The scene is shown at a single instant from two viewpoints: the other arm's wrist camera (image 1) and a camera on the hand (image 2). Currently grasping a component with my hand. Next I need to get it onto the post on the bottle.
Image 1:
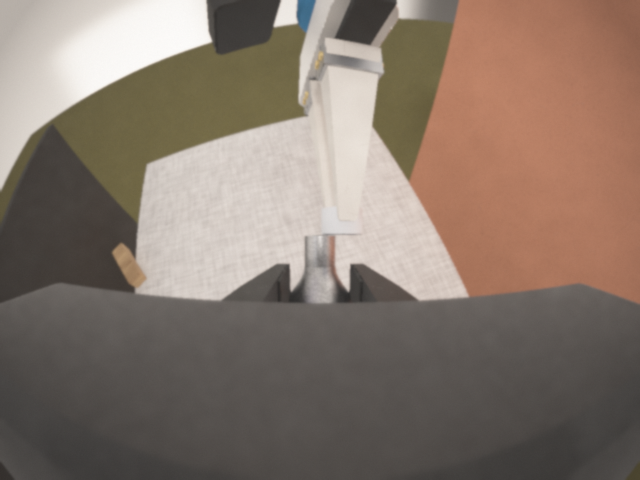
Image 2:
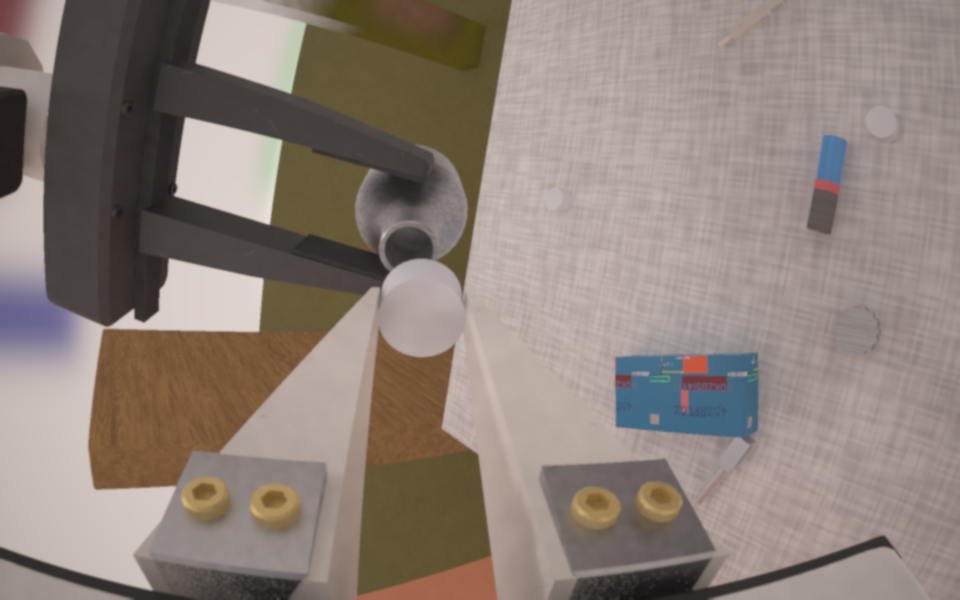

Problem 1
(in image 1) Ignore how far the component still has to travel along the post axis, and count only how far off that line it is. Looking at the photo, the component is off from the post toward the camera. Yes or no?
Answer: No
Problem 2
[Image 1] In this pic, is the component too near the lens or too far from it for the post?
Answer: Too far
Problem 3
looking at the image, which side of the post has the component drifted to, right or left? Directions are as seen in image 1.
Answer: right
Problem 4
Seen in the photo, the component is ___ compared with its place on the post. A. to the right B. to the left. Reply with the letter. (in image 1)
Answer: A
